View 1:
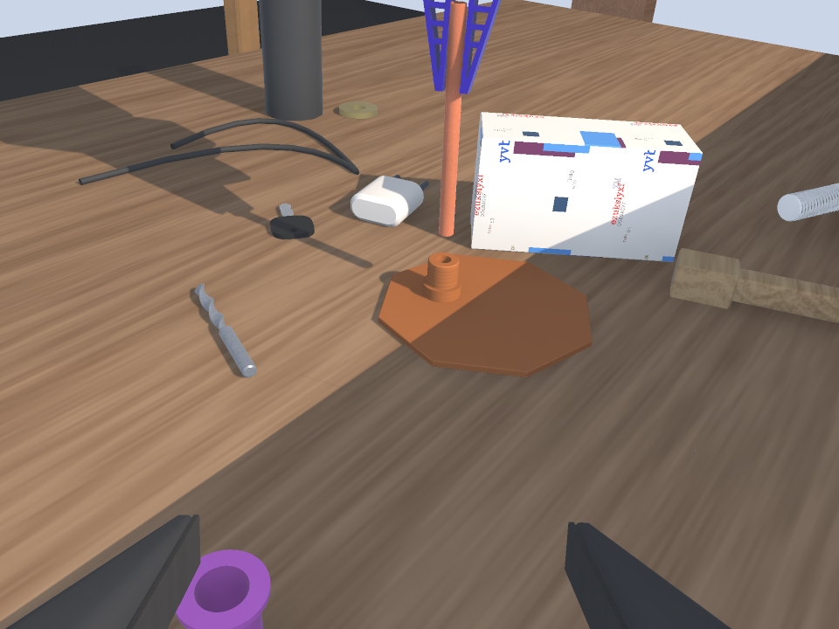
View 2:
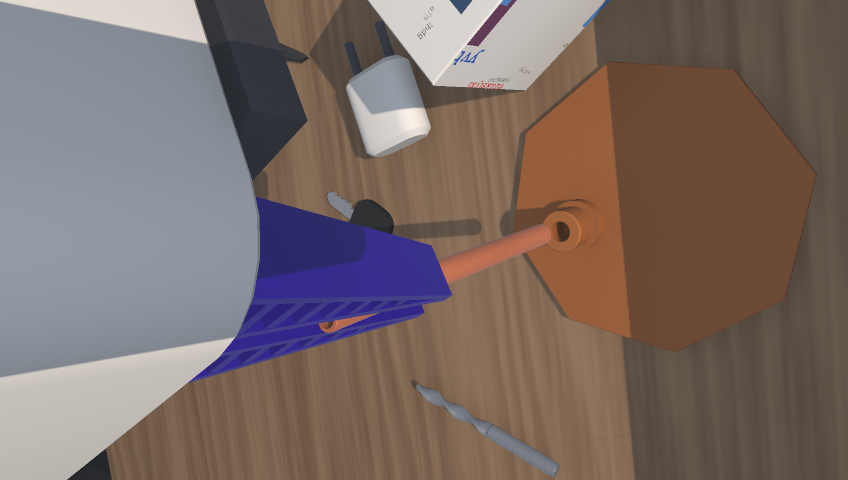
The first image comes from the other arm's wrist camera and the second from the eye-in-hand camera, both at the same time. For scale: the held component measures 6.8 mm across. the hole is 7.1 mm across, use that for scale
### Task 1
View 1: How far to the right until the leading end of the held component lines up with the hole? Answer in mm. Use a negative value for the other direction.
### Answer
-0.2
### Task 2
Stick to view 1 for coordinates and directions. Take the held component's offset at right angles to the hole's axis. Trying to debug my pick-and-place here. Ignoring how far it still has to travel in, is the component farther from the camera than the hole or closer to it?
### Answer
Farther
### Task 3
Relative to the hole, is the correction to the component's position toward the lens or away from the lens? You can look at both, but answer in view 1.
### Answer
Toward the lens
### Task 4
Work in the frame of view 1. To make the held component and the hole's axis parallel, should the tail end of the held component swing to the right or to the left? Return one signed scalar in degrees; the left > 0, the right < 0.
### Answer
-1
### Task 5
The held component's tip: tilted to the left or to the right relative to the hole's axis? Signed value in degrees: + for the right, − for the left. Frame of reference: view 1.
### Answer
1
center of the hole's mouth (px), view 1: x=443, y=259
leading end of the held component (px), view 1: x=446, y=233
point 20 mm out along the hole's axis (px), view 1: x=446, y=219
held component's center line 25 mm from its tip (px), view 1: x=448, y=181
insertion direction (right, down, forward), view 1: [-0.05, 0.84, 0.54]
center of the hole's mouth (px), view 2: x=560, y=231
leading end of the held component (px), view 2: x=541, y=234
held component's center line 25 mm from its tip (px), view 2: x=503, y=248
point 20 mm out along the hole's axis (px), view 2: x=534, y=241
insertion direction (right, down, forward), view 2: [0.59, -0.16, 0.79]
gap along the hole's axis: 12.7 mm
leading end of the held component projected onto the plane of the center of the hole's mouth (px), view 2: x=558, y=228
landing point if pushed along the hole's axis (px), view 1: x=444, y=257
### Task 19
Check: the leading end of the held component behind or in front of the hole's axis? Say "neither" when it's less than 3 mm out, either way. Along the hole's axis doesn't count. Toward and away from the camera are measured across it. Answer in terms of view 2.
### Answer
neither
